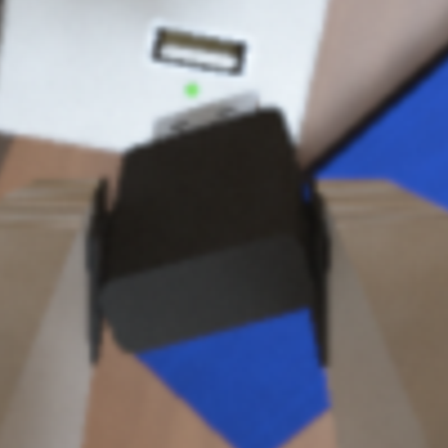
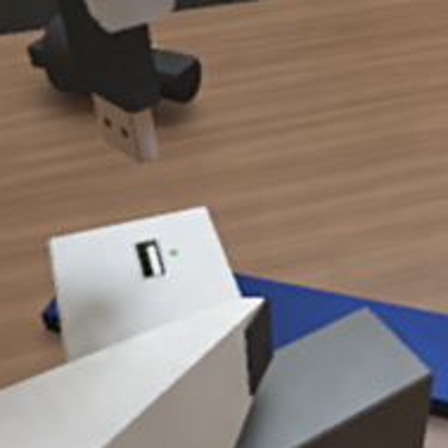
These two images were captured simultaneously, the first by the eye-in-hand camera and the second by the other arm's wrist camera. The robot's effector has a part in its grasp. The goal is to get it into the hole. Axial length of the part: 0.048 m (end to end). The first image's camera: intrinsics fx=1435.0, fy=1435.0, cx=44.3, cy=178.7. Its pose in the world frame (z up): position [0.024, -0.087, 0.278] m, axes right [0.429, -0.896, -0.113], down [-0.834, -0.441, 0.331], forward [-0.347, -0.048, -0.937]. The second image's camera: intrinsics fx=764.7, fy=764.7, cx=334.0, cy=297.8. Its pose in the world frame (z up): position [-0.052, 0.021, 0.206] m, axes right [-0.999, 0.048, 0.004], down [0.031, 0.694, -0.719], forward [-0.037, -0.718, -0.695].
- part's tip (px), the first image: [209, 121]
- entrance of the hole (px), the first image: [199, 51]
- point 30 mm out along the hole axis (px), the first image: [196, 119]
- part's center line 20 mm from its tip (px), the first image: [208, 180]
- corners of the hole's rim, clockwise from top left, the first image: [155, 25], [249, 42], [242, 77], [149, 61]
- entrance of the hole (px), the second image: [149, 258]
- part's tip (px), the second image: [131, 148]
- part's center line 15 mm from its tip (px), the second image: [116, 78]
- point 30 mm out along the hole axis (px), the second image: [124, 139]
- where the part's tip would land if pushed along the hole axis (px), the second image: [153, 252]
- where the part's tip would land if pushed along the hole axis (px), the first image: [210, 61]
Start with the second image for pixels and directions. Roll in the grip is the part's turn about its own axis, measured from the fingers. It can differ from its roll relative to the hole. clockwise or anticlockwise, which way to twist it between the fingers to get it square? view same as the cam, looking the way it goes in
clockwise
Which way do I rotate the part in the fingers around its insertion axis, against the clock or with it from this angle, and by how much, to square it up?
With the clock, 17°
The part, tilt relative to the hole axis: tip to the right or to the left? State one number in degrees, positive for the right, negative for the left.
0
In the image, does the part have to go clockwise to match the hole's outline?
Yes.
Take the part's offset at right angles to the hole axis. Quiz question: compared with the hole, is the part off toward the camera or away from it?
Away from it
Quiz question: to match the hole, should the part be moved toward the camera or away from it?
Toward it
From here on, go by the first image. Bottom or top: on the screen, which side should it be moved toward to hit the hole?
top
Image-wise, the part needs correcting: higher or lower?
Higher
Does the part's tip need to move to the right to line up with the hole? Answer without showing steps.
no
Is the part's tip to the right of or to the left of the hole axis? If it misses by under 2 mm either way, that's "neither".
neither
